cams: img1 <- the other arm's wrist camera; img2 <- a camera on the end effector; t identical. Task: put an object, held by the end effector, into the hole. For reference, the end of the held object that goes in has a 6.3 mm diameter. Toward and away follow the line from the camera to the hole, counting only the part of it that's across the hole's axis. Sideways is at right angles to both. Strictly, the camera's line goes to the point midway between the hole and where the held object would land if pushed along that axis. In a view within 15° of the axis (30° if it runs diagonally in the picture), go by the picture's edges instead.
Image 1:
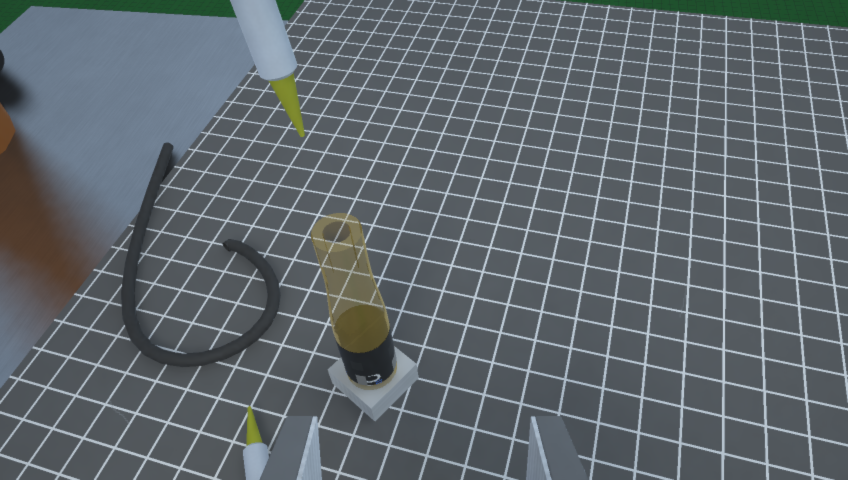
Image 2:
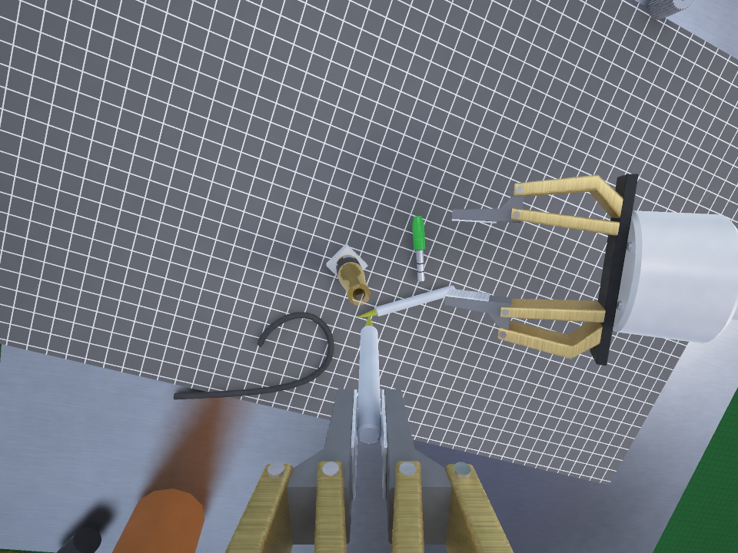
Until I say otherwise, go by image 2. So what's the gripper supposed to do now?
Swing the object's rear end 10.0 degrees right and 3.0 degrees closer to the camera, pivoting on its tip. Shift the object 2 mm closer to the camera. Then slide it straight in.
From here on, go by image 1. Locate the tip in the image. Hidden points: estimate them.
(302, 135)
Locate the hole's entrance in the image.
(336, 231)
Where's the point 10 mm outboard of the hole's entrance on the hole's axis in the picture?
(330, 209)
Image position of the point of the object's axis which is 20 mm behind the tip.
(275, 62)
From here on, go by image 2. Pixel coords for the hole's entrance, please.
(359, 294)
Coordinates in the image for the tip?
(369, 317)
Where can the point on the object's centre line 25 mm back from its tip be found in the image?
(369, 339)
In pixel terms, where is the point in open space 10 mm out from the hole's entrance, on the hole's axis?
(361, 299)
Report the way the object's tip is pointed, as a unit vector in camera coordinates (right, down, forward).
[0.00, -0.36, 0.93]
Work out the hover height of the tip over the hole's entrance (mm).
38
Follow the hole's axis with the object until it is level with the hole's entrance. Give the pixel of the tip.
(360, 297)
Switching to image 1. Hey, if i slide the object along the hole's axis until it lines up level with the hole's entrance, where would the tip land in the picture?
(330, 235)
